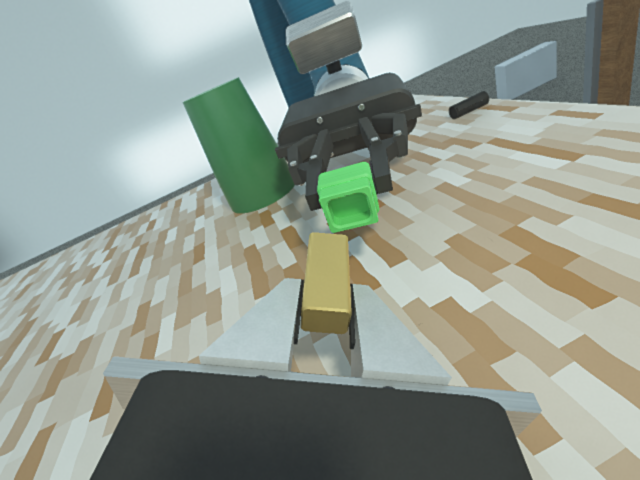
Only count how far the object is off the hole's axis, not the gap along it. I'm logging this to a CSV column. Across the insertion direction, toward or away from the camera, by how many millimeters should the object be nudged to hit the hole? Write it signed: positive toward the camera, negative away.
2.3

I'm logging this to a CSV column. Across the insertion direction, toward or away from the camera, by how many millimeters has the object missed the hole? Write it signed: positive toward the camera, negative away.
-2.3

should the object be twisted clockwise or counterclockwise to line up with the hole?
counterclockwise

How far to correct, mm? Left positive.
-10.8 mm
